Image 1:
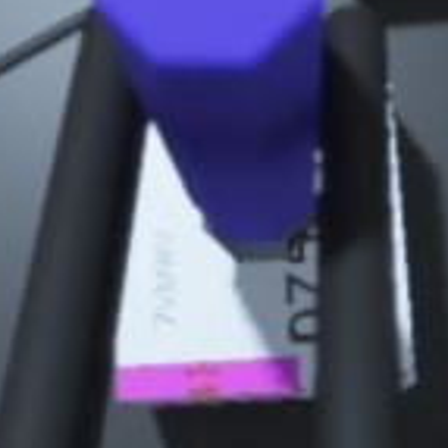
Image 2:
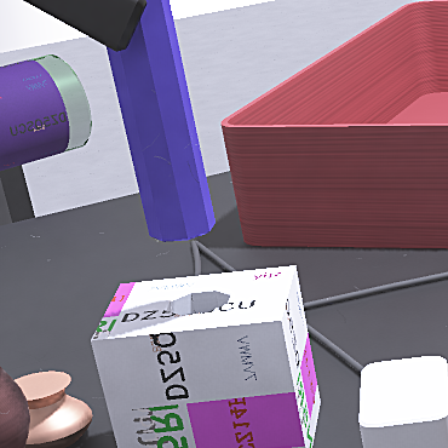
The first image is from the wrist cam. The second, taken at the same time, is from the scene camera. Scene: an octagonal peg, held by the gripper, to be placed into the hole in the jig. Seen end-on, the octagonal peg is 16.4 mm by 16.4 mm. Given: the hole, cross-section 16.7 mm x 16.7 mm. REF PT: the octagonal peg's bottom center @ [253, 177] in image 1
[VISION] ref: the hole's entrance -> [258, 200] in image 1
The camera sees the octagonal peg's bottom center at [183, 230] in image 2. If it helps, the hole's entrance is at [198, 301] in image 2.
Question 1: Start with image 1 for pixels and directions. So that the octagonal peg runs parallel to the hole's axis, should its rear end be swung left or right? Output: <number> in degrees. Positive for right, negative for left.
-1
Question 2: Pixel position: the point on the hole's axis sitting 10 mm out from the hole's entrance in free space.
[256, 189]
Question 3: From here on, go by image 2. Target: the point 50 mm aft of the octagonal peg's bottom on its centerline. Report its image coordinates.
[142, 45]
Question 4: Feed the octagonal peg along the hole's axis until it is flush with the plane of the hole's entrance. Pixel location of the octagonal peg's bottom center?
[198, 301]
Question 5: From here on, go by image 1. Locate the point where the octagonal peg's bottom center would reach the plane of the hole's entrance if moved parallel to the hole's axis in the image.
[258, 200]
